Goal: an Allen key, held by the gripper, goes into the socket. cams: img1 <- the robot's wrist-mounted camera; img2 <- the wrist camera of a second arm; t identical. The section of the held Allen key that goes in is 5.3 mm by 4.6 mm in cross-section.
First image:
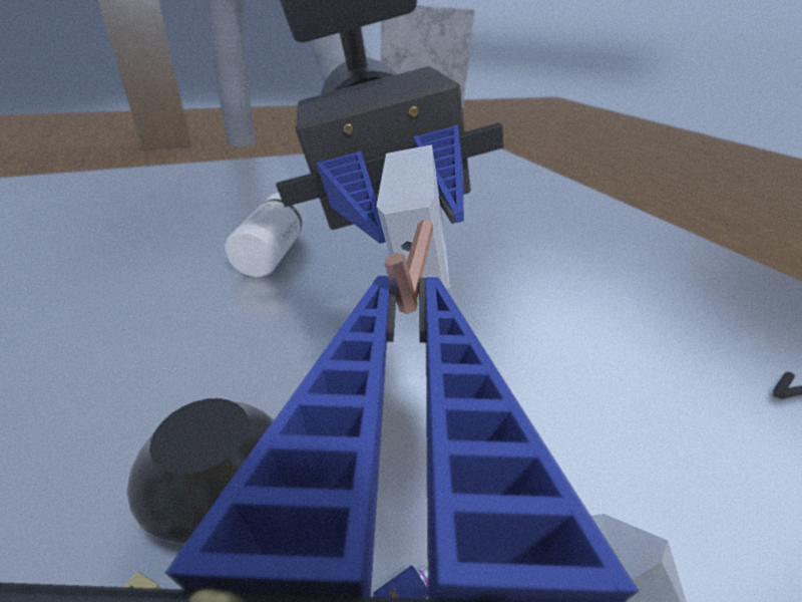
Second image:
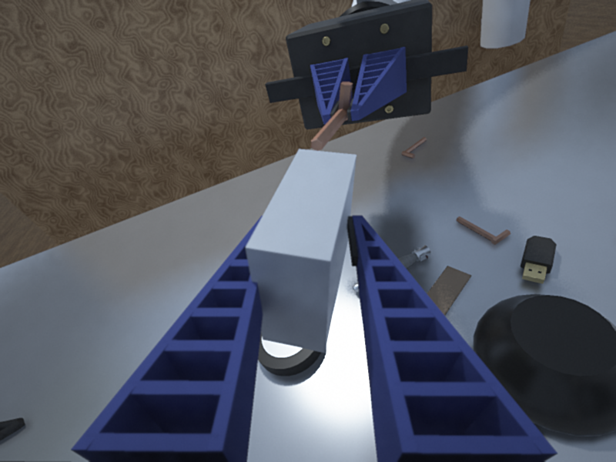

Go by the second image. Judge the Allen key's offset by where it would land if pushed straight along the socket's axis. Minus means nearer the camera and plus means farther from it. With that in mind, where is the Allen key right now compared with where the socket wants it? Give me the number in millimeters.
-10 mm
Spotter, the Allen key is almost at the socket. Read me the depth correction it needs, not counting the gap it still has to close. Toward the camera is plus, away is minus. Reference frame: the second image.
-10 mm
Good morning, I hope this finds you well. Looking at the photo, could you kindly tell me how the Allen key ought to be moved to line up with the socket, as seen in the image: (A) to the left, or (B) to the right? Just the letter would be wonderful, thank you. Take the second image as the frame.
B
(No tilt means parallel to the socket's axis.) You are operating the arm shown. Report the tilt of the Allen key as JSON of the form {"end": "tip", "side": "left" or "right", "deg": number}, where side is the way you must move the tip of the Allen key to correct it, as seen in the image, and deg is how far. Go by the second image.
{"end": "tip", "side": "right", "deg": 8.3}
